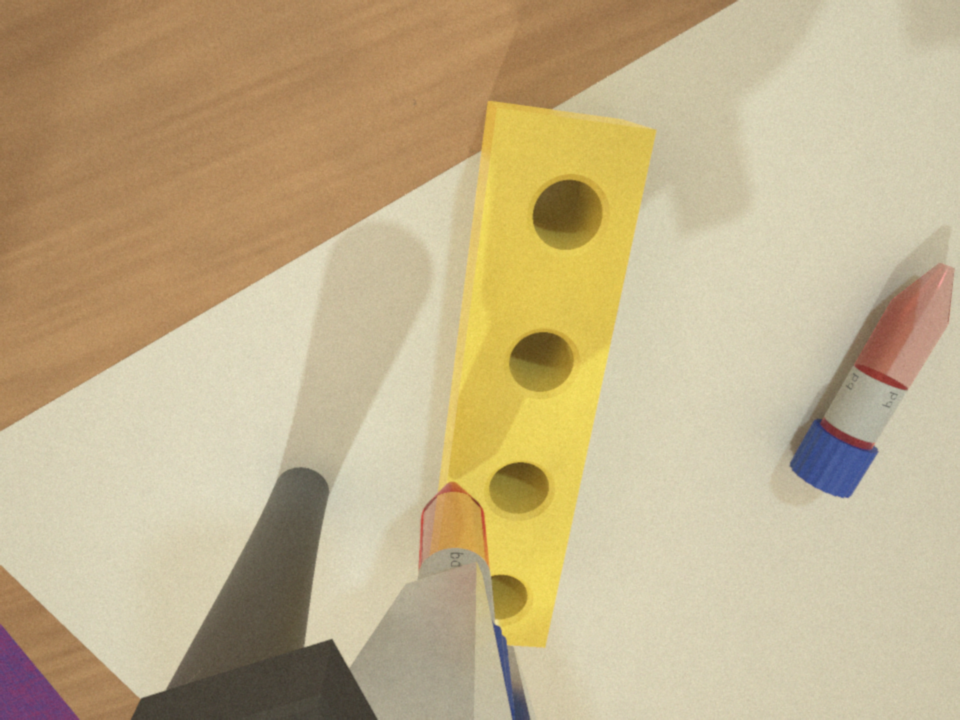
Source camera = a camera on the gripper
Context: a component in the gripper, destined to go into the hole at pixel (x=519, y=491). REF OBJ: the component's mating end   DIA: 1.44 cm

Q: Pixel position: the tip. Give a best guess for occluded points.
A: (452, 487)

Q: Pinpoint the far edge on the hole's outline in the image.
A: (521, 516)

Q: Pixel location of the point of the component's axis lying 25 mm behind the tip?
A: (453, 553)

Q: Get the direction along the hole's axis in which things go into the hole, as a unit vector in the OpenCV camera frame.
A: [-0.05, -0.38, 0.92]

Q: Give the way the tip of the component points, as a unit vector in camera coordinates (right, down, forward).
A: [-0.05, -0.38, 0.92]

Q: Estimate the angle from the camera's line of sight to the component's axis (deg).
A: 33°

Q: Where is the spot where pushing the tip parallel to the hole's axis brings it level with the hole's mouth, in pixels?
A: (452, 481)

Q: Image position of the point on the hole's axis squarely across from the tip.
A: (520, 498)

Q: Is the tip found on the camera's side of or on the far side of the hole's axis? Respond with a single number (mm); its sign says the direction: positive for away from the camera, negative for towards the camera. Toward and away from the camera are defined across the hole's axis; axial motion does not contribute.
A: -4.9

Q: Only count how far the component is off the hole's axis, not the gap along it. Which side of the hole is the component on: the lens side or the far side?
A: the lens side
